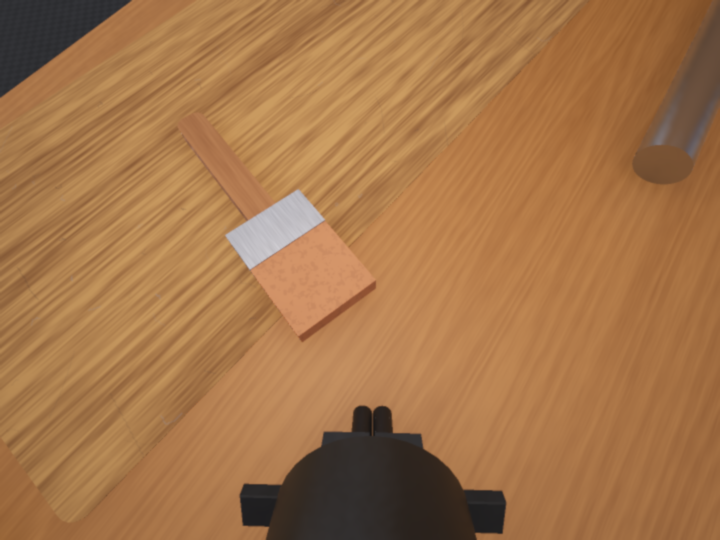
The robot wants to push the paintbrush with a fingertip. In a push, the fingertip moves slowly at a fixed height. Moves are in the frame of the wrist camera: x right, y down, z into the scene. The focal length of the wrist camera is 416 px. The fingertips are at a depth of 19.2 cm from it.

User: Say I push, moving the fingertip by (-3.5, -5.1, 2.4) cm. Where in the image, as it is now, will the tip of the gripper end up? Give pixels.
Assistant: (302, 304)

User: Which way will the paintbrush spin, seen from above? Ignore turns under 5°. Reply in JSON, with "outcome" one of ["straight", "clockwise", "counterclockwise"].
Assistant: {"outcome": "straight"}
